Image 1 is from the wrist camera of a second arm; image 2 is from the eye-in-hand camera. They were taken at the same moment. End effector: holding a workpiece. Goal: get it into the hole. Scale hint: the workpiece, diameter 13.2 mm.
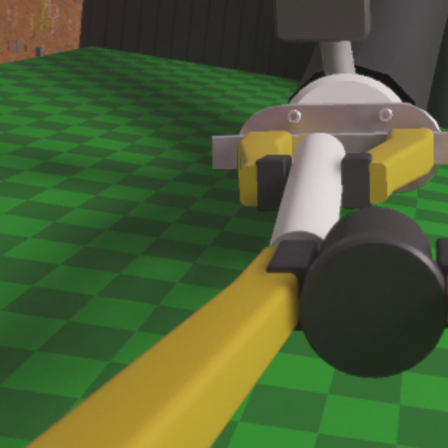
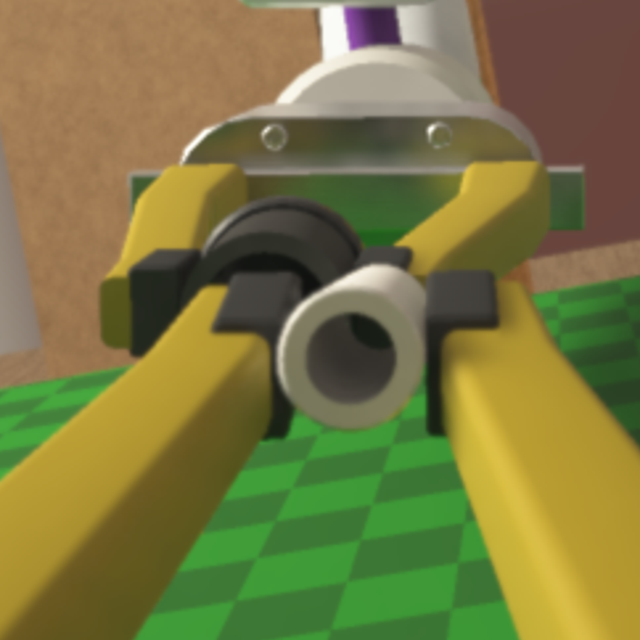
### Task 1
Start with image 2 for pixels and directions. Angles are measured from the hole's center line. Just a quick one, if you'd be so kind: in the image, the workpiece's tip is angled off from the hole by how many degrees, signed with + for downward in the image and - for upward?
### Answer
+8.4°
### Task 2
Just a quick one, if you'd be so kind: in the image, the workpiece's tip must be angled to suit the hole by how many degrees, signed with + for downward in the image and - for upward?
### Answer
-8.4°
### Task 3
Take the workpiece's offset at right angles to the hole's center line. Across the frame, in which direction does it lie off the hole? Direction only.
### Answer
right
